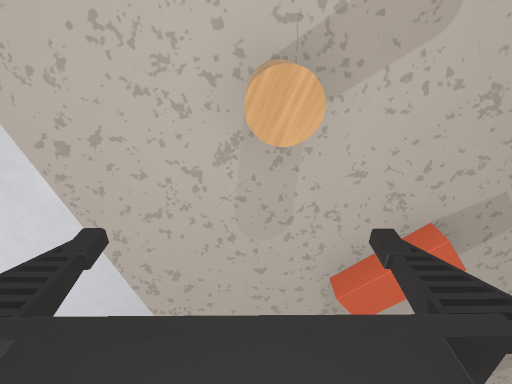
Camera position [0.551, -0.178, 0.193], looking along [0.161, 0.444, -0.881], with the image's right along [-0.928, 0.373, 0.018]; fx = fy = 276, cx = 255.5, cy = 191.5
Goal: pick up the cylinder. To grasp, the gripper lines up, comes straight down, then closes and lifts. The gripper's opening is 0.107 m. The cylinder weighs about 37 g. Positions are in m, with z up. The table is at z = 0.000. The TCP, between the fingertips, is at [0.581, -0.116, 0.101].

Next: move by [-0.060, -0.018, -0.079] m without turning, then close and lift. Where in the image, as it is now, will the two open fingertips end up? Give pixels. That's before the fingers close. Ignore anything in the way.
[235, 99] and [413, 101]

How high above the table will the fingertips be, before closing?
0.022 m

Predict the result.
It's held firmly, and lifts cleanly.

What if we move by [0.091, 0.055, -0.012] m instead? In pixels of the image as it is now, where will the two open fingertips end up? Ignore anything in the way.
[43, 342] and [227, 340]

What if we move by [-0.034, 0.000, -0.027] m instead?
[195, 177] and [419, 178]

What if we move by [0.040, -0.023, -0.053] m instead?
[65, 169] and [256, 170]
